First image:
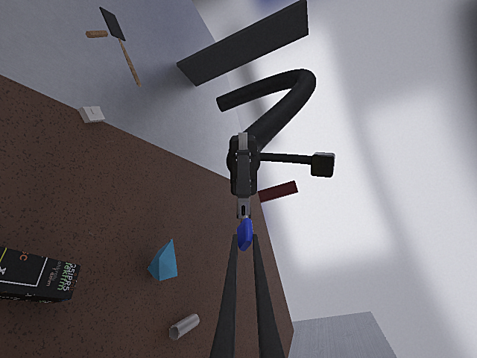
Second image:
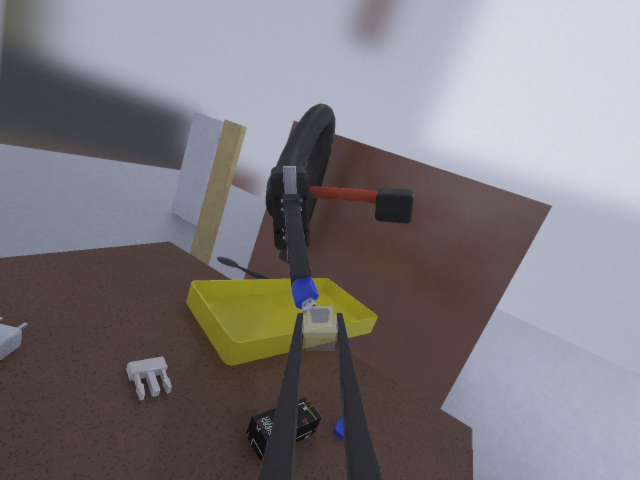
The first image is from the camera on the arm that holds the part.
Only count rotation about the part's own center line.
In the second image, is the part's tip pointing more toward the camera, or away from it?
toward
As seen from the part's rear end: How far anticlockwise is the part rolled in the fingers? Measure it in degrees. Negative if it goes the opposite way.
-32.0
